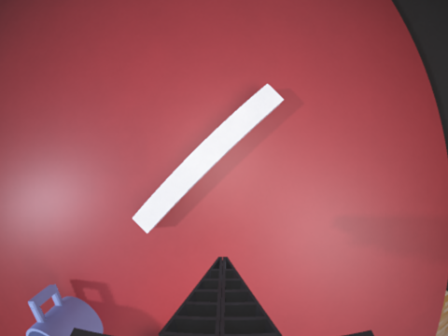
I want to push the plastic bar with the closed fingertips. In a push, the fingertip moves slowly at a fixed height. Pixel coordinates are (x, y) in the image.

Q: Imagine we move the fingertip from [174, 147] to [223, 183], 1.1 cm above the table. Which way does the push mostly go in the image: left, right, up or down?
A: right

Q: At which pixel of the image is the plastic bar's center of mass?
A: [205, 157]

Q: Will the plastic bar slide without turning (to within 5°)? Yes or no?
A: No
